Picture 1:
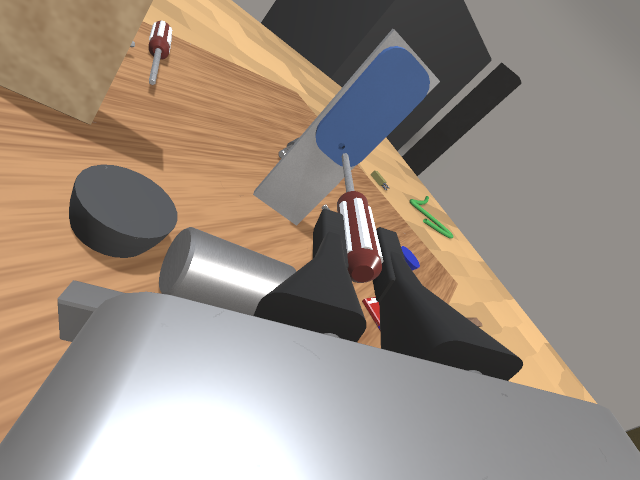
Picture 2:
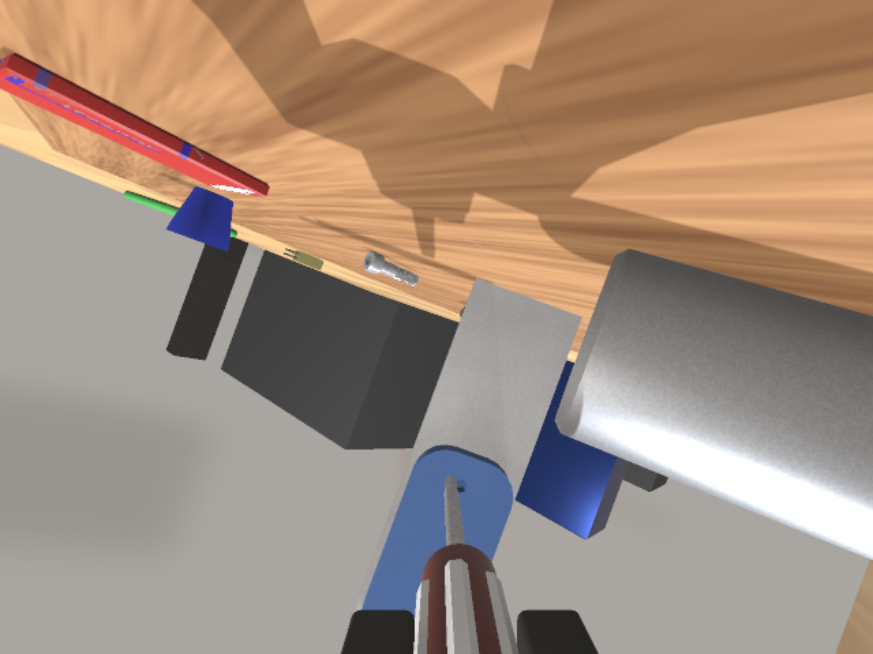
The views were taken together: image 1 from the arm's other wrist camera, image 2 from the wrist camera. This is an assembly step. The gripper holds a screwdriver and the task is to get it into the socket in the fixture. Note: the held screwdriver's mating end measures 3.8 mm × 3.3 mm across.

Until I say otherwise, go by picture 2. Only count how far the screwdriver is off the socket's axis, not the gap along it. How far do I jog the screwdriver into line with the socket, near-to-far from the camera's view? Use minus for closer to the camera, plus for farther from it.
+3.2 mm
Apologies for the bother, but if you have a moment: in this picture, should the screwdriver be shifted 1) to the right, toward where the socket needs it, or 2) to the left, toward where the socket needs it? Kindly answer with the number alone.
1
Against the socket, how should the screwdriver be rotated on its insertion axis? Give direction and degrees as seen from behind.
Clockwise 20.2°
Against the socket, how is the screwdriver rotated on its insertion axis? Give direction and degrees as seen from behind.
Anticlockwise 20.2°
